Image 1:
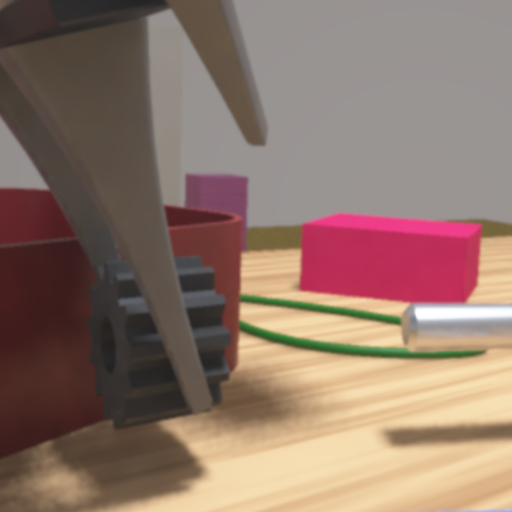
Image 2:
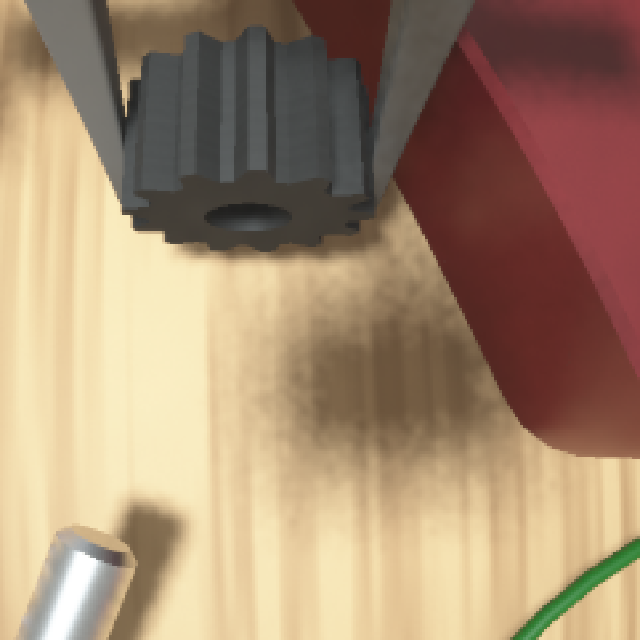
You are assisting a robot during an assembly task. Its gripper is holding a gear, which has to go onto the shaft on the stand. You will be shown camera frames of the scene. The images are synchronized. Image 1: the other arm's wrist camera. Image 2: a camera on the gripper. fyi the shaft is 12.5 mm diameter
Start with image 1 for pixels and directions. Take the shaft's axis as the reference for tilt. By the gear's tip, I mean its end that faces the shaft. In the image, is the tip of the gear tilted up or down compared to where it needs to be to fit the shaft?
up

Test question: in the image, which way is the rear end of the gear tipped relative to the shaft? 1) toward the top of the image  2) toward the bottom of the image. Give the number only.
2

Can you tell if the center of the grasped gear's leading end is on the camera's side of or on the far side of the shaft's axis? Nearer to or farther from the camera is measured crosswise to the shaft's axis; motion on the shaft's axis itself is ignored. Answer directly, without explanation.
Far side

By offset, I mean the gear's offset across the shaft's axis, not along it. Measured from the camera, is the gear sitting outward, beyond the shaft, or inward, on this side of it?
Outward

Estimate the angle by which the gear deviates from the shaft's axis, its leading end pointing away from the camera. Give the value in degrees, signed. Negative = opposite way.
21

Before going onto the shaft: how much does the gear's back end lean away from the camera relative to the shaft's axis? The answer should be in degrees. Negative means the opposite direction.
-21
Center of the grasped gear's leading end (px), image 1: (200, 332)
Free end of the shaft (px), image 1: (405, 327)
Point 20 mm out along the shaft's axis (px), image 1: (329, 328)
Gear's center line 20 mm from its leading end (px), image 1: (114, 344)
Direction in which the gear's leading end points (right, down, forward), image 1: [0.79, -0.04, 0.61]
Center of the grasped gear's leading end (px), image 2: (248, 218)
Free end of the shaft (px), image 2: (100, 538)
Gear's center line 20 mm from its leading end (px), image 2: (248, 99)
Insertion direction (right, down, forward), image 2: [-0.37, 0.91, -0.19]
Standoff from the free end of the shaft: 51.3 mm
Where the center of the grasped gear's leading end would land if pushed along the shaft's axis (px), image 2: (115, 543)
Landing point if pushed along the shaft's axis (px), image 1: (403, 329)

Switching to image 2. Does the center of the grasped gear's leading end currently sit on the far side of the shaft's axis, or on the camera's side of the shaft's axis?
Far side

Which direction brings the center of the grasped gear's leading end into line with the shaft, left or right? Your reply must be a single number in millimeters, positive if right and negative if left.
-2.3

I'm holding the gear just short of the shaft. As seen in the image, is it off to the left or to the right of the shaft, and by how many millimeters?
To the right, 2.3 mm
